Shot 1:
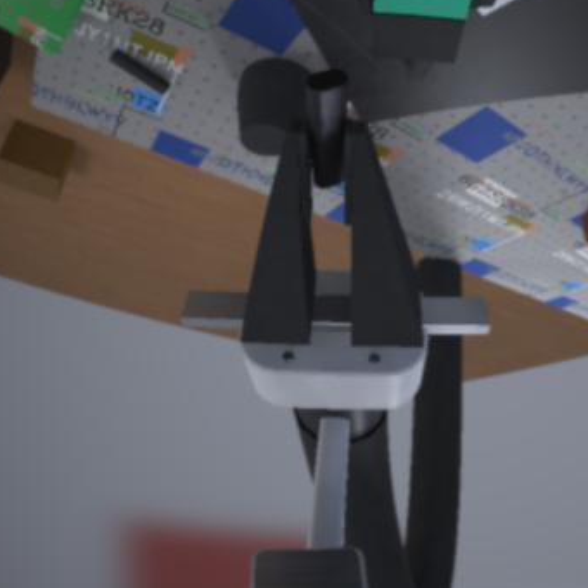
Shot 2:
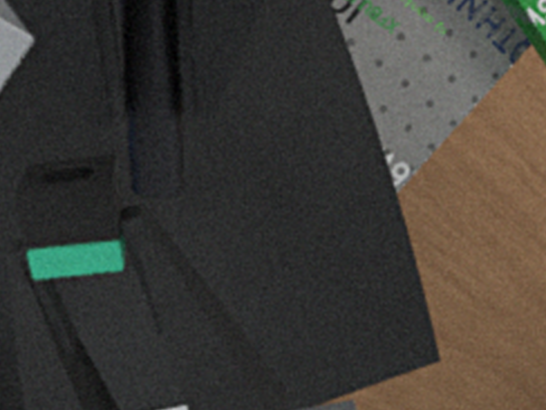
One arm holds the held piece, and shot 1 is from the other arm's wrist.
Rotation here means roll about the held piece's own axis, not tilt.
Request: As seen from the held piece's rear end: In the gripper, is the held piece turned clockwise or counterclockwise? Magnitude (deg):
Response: clockwise, 22.2°
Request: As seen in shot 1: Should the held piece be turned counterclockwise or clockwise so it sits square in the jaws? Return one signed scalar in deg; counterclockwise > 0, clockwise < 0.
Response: -22.2
